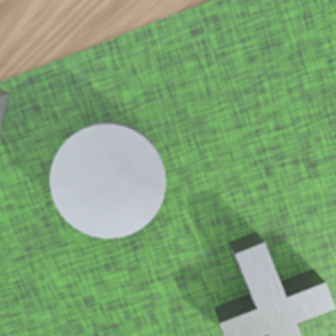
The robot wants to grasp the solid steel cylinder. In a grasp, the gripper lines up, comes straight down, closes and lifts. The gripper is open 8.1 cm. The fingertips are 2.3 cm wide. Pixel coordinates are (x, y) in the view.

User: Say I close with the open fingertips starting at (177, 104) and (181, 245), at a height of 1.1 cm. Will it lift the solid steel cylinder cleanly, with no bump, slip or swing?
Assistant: No.
